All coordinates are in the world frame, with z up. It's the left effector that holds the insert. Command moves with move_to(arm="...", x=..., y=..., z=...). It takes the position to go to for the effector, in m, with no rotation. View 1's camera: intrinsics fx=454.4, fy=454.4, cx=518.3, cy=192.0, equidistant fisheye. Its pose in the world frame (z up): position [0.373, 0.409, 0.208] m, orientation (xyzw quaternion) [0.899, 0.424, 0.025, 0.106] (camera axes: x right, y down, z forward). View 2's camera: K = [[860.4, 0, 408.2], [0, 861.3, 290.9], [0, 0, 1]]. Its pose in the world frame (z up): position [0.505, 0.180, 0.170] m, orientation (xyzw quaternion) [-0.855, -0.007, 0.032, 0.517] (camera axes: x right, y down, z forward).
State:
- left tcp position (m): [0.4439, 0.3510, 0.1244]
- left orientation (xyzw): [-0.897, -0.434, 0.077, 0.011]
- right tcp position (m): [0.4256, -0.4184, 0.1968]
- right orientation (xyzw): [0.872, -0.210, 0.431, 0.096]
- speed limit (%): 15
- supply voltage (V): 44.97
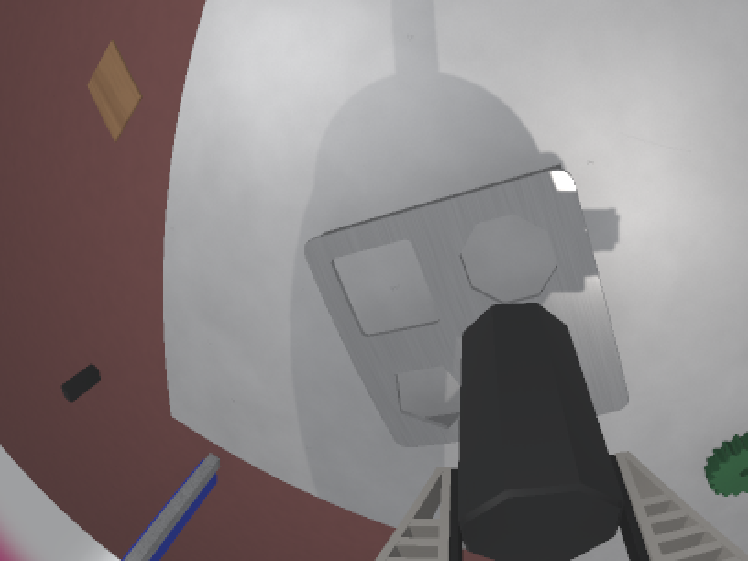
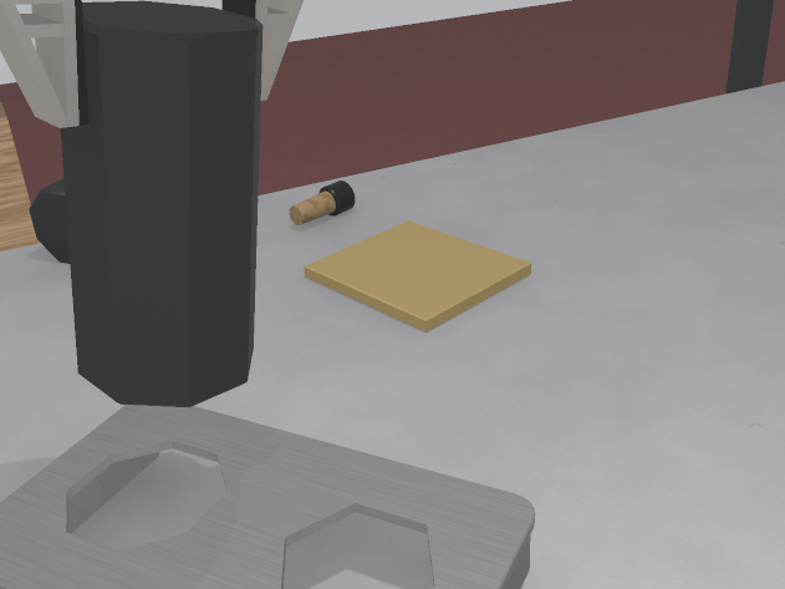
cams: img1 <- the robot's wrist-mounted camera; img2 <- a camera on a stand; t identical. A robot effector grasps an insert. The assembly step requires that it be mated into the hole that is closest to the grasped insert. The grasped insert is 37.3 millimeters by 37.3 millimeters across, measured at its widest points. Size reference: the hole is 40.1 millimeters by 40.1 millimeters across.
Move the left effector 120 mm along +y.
move_to(arm="left", x=0.4439, y=0.4710, z=0.1244)
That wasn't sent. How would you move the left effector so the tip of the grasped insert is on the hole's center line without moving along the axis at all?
move_to(arm="left", x=0.4278, y=0.3574, z=0.1244)
